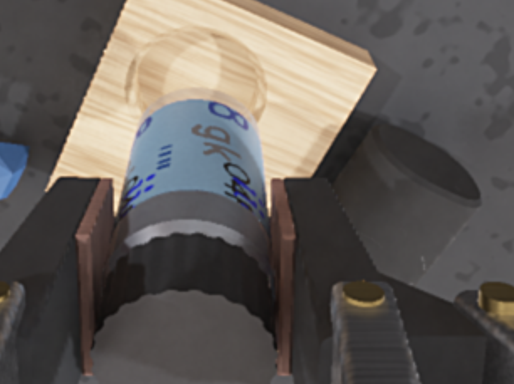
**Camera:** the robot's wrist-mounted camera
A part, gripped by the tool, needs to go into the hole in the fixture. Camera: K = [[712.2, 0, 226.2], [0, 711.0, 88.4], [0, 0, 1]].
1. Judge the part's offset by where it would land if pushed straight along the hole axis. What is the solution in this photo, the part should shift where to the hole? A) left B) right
A
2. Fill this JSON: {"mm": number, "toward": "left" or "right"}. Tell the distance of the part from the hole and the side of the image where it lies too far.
{"mm": 1, "toward": "right"}
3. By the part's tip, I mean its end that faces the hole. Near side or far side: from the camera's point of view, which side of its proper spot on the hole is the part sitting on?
Far side
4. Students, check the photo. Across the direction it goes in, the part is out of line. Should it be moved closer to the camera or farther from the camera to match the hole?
Closer
